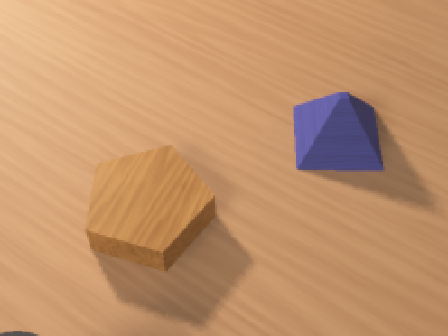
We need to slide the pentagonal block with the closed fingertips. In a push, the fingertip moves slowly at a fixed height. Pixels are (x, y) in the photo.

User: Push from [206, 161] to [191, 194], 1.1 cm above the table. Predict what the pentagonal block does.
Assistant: It slides, and turns clockwise by about 20° (seen from above).
